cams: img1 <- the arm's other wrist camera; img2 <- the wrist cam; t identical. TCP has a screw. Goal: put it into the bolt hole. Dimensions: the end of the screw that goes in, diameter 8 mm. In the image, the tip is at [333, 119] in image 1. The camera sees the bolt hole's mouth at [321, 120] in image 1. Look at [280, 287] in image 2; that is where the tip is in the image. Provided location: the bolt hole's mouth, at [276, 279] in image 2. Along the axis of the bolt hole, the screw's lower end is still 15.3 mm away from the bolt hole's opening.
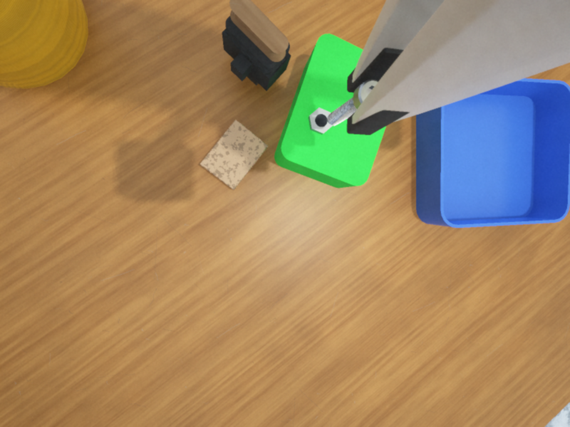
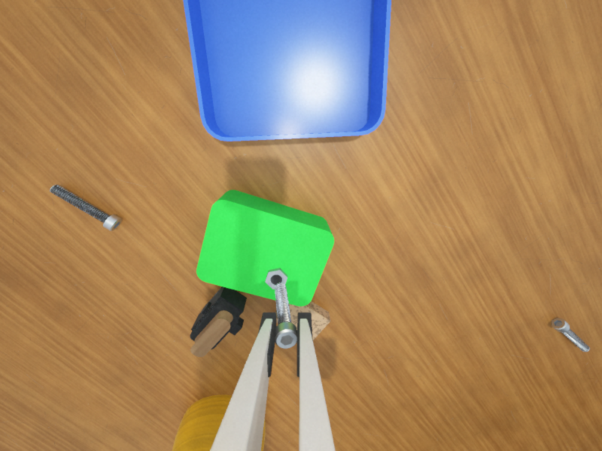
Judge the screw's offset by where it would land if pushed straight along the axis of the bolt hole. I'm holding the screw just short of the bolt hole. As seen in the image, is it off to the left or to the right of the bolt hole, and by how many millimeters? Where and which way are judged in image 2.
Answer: To the right, 3 mm
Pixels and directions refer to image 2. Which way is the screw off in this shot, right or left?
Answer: It's off to the right.
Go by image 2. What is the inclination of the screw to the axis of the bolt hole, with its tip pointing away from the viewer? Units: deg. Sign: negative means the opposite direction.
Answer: 0
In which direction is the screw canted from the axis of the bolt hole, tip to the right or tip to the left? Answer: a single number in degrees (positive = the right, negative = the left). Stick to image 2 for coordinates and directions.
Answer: -5
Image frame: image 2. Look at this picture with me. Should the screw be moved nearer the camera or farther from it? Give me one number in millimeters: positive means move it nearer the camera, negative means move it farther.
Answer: -3 mm
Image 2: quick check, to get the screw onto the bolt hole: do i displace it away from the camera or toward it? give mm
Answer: away from the camera, 3 mm
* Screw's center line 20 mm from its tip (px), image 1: [345, 111]
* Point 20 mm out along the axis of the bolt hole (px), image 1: [331, 110]
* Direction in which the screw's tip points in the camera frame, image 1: [-0.15, -0.15, 0.98]
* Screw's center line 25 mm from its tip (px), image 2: [283, 309]
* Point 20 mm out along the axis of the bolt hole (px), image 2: [275, 294]
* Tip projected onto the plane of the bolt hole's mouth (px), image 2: [281, 276]
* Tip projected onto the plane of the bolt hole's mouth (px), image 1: [325, 126]
